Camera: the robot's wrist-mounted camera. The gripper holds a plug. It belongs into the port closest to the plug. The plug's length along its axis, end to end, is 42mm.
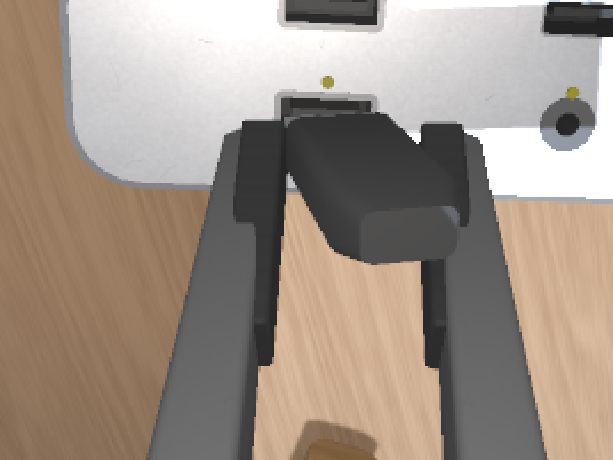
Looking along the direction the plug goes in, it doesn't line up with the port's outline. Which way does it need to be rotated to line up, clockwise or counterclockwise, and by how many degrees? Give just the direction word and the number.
clockwise 2.7

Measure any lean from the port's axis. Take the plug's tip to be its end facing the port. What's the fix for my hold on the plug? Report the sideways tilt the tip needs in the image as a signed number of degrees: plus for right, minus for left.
10.1°

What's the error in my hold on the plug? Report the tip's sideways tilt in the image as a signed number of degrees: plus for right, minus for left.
-10.1°
